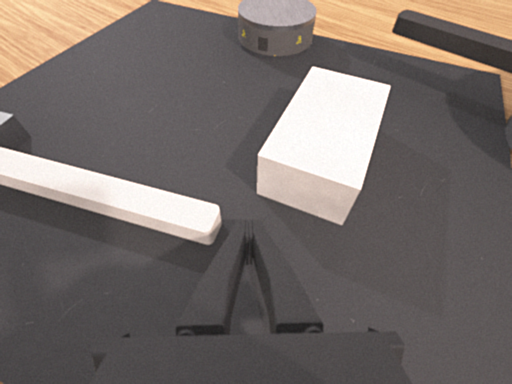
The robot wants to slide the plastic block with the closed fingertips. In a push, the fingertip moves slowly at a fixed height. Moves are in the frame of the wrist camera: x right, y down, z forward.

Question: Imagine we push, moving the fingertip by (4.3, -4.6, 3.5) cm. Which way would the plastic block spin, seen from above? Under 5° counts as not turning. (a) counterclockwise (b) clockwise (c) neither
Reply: c

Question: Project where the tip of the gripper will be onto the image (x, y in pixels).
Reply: (310, 161)
